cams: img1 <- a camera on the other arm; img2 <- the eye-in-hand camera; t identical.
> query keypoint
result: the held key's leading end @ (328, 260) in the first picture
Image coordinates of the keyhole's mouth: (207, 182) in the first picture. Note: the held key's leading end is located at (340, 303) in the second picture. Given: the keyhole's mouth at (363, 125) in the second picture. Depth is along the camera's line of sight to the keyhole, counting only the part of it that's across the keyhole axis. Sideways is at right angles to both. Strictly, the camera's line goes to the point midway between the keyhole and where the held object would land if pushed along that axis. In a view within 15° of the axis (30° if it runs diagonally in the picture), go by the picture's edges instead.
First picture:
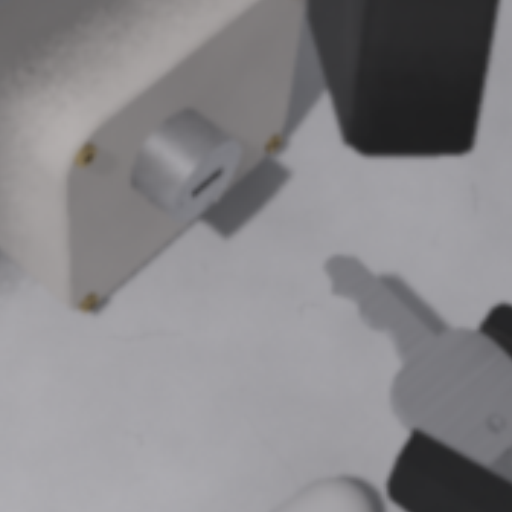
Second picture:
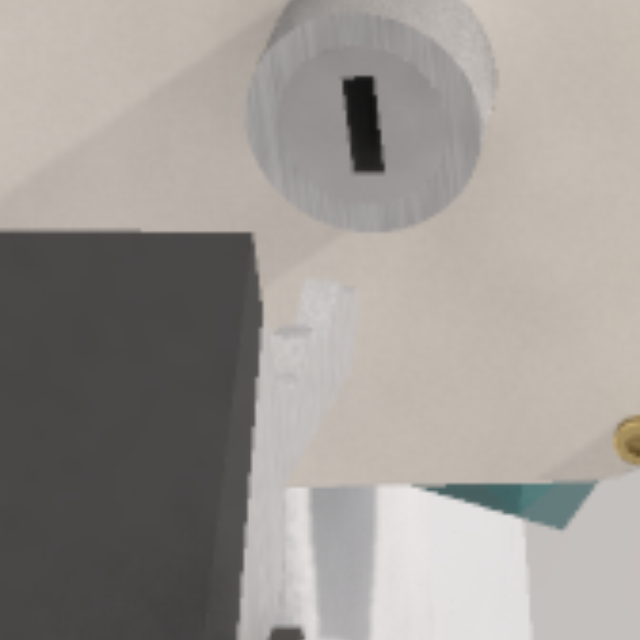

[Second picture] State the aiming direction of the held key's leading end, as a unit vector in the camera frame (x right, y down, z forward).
[0.11, -0.44, 0.89]
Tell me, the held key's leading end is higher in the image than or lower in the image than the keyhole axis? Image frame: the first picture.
Higher
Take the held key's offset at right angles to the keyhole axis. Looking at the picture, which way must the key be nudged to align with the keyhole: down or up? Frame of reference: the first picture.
Down
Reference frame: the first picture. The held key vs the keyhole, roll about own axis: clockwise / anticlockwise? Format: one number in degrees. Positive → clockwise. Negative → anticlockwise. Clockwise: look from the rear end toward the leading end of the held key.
3
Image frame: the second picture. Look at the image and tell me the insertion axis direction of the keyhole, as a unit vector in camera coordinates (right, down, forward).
[0.04, -0.52, 0.85]
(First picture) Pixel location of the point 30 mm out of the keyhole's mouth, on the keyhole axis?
(319, 270)
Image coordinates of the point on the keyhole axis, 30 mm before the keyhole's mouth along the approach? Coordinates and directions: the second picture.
(306, 283)
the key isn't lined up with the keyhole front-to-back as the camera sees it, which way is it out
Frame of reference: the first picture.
forward, toward the camera
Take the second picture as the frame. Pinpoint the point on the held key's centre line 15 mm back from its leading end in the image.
(292, 381)
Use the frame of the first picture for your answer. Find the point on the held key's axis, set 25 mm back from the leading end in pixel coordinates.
(418, 350)
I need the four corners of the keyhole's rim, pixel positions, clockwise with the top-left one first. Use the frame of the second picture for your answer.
(341, 77), (374, 76), (385, 172), (353, 173)
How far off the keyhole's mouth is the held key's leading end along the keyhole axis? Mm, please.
30.6 mm
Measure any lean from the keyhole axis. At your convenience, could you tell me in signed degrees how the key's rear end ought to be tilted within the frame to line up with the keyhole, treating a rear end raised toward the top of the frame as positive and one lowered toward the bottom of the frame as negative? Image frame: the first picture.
+7°
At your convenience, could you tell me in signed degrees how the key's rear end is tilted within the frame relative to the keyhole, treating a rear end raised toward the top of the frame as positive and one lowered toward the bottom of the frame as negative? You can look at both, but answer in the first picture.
-7°
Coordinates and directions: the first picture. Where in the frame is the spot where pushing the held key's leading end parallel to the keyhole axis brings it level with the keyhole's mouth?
(212, 170)
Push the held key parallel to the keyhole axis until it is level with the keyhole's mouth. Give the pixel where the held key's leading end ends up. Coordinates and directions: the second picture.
(394, 140)
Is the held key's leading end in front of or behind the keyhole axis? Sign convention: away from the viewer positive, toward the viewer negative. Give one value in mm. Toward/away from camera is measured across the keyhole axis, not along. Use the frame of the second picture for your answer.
0.4
